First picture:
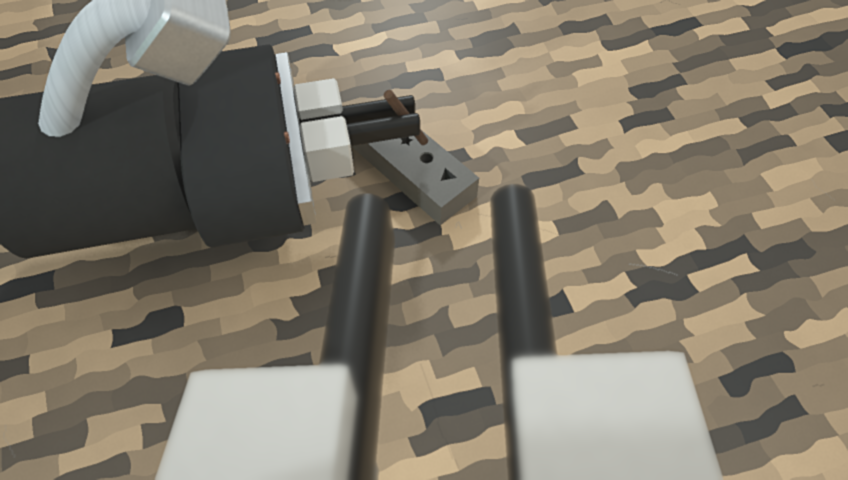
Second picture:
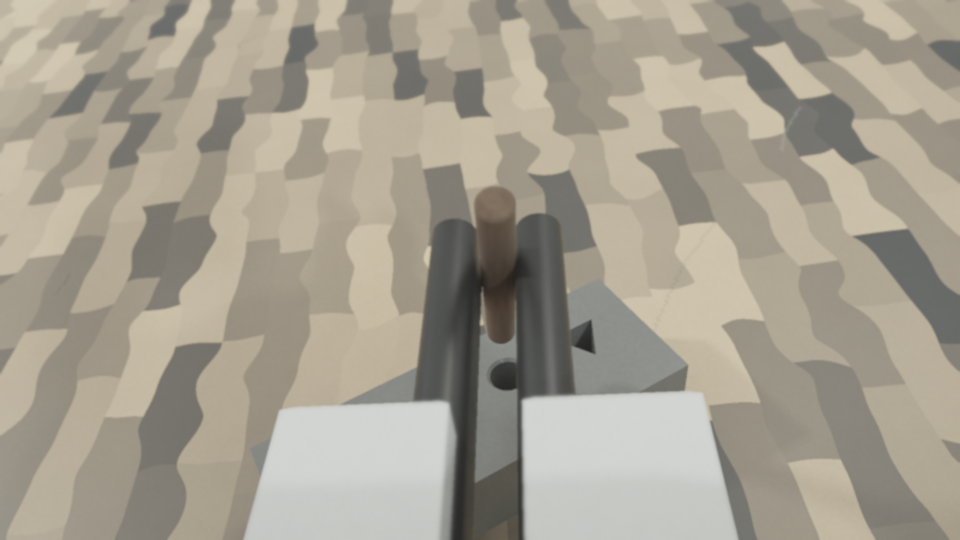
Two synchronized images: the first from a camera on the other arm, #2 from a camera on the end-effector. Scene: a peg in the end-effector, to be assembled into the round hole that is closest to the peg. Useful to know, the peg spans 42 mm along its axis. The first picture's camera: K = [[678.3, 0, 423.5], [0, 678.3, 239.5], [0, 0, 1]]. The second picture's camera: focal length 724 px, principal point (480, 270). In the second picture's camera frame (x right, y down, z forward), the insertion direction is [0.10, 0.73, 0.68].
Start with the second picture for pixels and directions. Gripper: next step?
Tilt the peg's tail end 24 degrees away from the camera, pivoting on its bottom. Move the peg 1 mm away from the camera. Then slide it straight in.
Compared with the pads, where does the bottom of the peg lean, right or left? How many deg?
left, 4 degrees
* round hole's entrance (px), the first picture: (426, 157)
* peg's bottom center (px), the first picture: (424, 141)
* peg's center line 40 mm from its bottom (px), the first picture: (390, 96)
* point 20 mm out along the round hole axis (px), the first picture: (426, 130)
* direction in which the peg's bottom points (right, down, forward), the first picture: [0.37, 0.36, 0.86]
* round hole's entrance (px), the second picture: (507, 374)
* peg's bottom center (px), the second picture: (501, 331)
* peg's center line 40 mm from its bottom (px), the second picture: (495, 213)
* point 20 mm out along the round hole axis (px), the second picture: (497, 292)
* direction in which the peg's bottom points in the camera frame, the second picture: [0.04, 0.40, 0.92]
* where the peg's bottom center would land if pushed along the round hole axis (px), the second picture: (507, 379)
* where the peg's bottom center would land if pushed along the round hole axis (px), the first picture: (424, 157)
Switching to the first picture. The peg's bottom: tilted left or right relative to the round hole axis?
right
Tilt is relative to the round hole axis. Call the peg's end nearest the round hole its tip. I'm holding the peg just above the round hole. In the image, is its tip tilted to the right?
Yes
